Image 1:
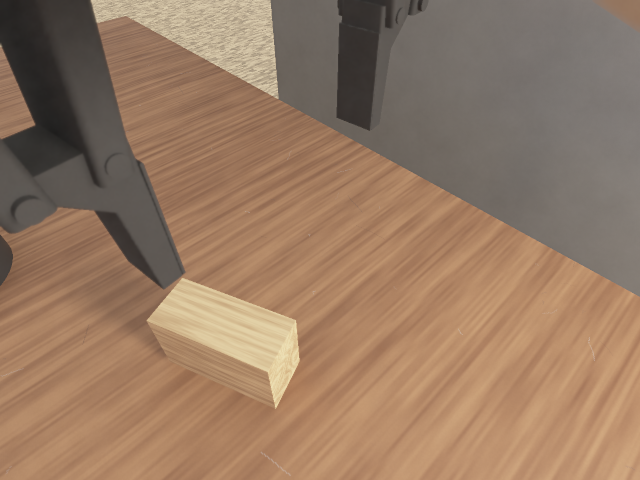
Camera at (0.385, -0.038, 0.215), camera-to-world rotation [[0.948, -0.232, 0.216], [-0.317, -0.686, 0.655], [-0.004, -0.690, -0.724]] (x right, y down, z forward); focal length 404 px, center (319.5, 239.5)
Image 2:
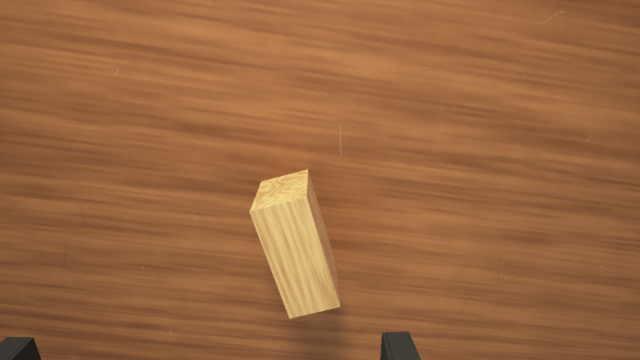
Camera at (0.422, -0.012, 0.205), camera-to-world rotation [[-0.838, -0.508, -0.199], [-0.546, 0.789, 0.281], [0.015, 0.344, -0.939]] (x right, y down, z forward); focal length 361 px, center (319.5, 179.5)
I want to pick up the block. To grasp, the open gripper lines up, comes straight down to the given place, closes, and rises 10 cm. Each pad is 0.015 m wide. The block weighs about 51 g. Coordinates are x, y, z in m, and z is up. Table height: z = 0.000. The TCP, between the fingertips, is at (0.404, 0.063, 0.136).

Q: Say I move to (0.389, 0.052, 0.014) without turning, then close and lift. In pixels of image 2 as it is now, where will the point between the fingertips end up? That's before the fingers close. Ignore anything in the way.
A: (303, 182)

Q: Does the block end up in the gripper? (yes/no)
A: yes
